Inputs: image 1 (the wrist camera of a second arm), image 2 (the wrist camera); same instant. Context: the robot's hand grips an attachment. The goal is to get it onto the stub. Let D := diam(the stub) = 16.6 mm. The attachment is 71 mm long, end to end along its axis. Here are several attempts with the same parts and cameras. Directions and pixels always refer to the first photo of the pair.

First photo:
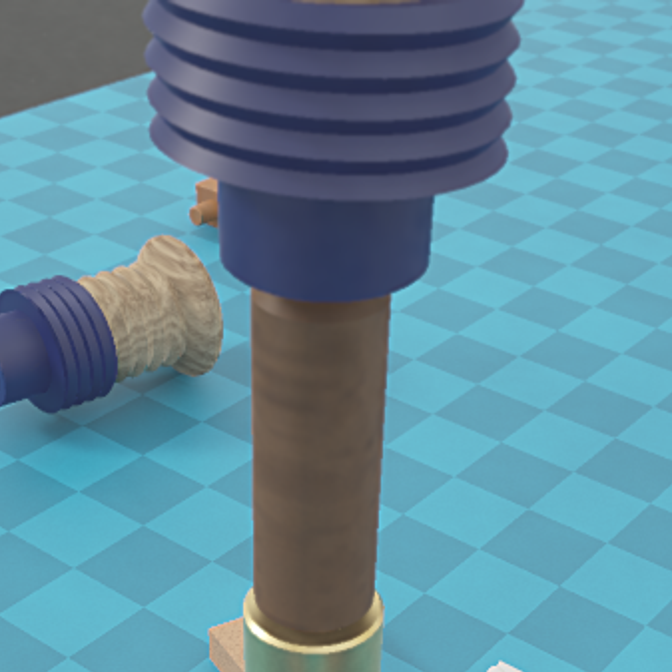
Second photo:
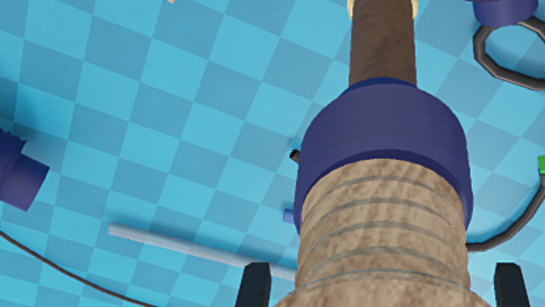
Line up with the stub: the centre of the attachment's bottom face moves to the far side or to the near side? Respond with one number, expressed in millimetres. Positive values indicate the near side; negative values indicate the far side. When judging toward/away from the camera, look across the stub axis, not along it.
-0.2
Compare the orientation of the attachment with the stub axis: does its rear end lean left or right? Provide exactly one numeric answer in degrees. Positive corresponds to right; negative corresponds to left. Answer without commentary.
0
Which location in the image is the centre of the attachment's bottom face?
(324, 257)

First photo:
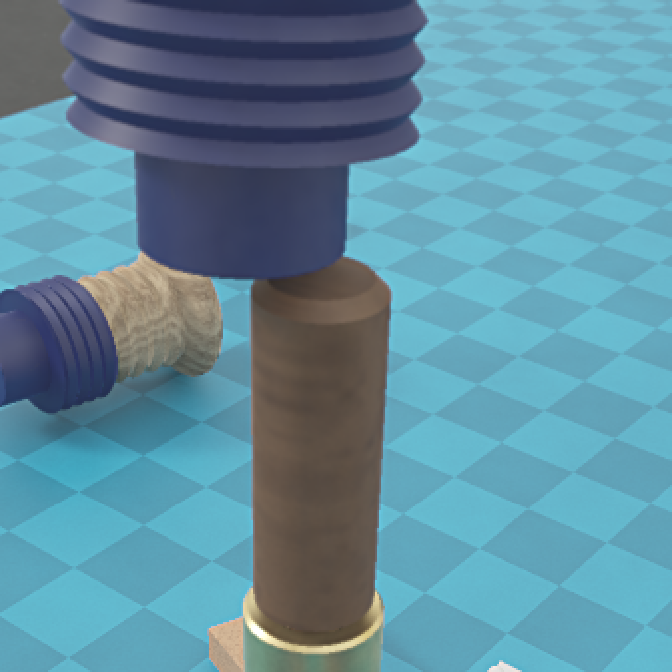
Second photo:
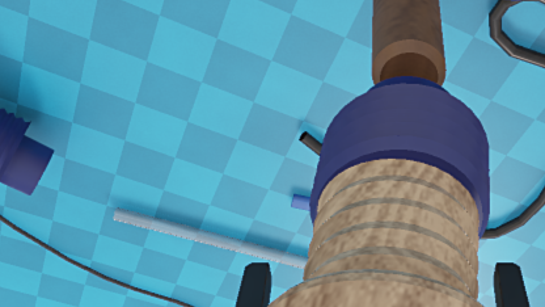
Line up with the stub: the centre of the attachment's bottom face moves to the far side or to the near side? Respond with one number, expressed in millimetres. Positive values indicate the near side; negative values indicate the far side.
+2.2
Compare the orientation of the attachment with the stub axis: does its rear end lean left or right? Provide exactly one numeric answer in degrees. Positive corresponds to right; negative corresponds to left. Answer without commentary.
+1
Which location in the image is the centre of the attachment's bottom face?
(242, 245)

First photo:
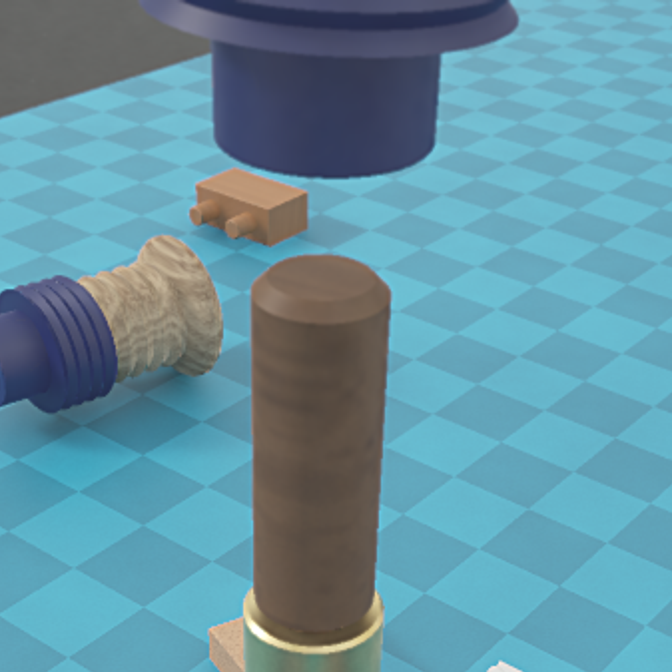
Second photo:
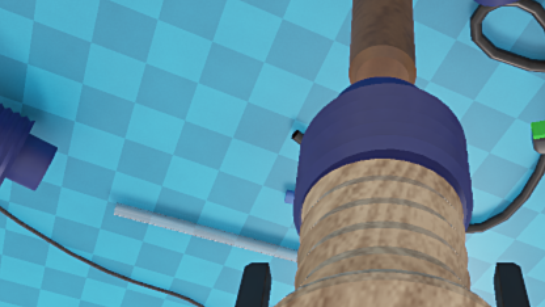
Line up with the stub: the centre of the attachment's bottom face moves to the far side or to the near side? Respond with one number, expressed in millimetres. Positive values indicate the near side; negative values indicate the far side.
0.0
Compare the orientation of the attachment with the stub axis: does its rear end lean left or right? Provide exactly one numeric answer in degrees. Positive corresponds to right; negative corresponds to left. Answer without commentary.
0
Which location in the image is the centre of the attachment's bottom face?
(324, 139)

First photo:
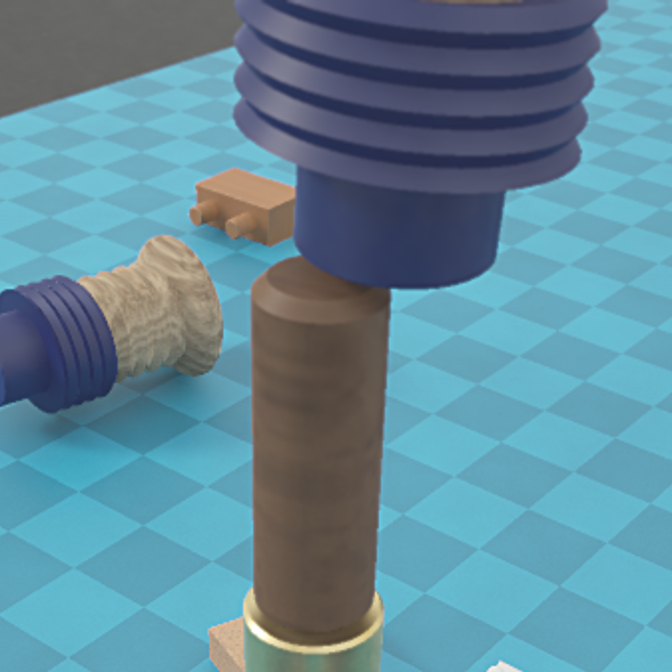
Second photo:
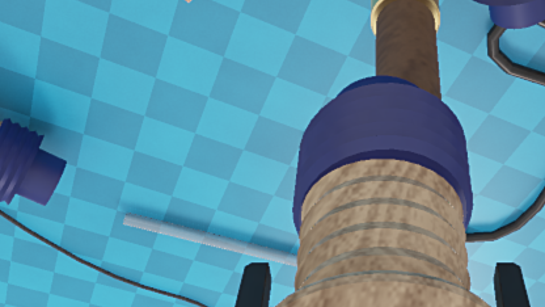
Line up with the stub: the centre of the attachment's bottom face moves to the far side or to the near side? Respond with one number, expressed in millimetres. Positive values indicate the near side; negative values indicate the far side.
+5.1
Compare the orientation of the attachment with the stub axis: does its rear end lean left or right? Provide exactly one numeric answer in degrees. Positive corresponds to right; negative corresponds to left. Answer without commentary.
+2
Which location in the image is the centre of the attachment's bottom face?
(395, 245)

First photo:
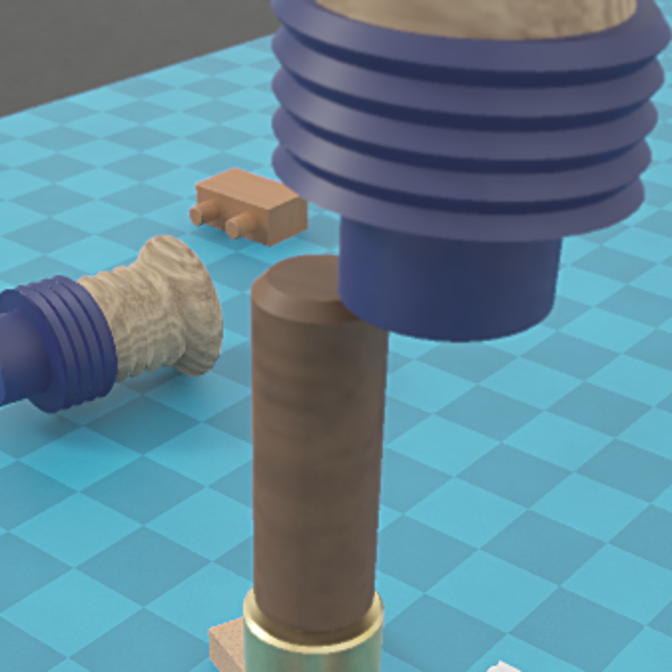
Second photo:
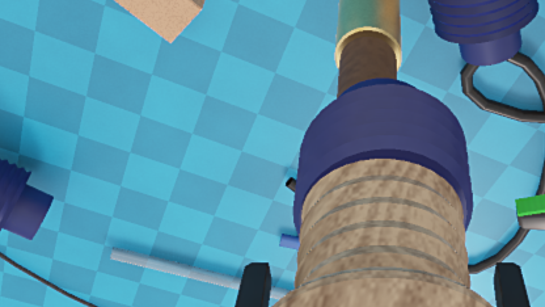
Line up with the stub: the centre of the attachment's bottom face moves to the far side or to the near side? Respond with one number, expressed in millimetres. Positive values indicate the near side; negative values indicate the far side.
-6.7
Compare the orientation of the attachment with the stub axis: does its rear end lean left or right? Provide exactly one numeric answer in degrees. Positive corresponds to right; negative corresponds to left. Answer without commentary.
0
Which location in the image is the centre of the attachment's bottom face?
(445, 293)

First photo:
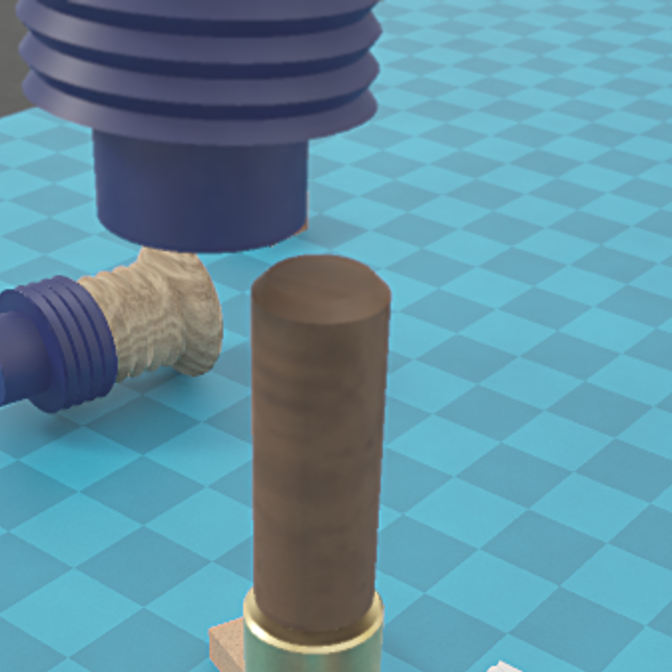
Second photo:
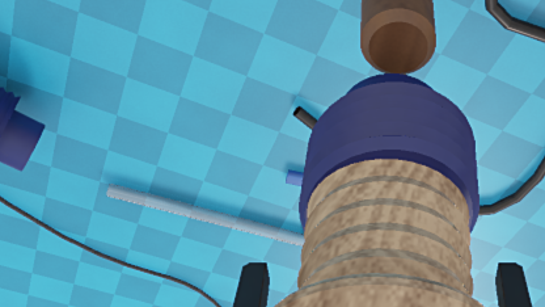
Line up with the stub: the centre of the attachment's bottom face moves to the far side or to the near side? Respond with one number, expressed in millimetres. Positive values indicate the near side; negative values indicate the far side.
+4.9
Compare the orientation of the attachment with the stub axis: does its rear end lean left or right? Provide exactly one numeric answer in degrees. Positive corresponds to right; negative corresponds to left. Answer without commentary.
+1
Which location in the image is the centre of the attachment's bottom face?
(202, 215)
